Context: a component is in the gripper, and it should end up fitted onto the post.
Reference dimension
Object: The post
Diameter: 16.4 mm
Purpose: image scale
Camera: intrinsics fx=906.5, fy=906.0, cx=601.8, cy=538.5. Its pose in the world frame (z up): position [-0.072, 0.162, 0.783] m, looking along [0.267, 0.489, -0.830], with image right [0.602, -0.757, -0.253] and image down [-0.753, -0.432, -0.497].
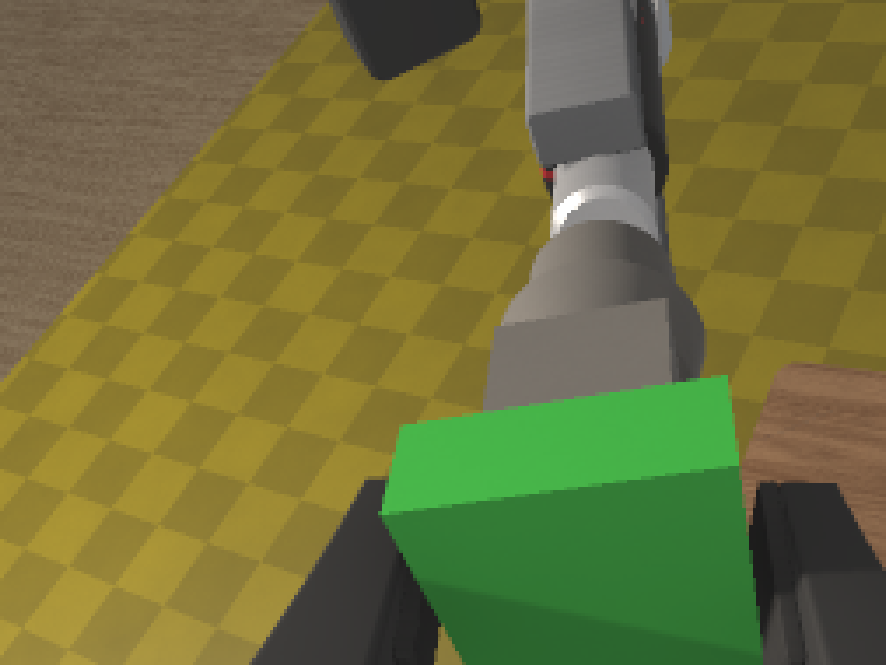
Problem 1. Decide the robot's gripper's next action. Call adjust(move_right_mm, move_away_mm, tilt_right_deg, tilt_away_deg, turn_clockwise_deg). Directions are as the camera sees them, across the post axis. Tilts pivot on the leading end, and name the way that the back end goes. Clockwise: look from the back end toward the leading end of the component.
adjust(0.1, -0.1, 0, 0, 0)

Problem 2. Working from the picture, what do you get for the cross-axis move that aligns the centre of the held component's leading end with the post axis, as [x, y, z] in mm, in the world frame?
[0.1, -0.1, 0.1]

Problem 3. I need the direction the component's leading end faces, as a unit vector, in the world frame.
[0.74, 0.64, -0.18]

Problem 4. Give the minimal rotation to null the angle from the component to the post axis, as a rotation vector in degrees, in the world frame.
[0, 0, 0]
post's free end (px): [604, 241]
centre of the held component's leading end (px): [603, 286]
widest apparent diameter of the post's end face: 91 px
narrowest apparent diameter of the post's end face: 82 px
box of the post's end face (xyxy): [559, 198, 649, 280]
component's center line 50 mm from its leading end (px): [599, 550]
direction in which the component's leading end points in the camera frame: [0.01, -0.75, 0.66]
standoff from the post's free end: 12 mm
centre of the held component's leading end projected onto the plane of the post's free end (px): [603, 241]
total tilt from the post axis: 0 deg
